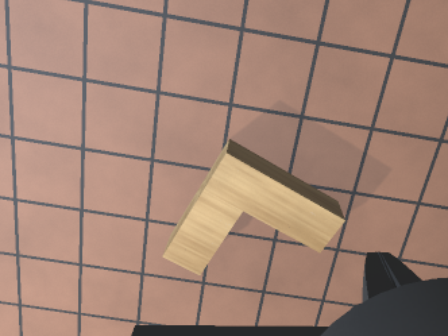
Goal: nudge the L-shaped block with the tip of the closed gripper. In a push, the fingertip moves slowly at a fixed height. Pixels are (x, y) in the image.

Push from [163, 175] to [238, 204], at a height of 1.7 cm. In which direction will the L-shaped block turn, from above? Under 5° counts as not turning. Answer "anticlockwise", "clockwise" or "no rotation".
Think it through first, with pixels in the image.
In the image, it goes mostly right.
The center of mass is at [246, 207].
The push's line passes through the center of mass.
Pushing right, through the center of mass, slides it with almost no turn.
Answer: no rotation
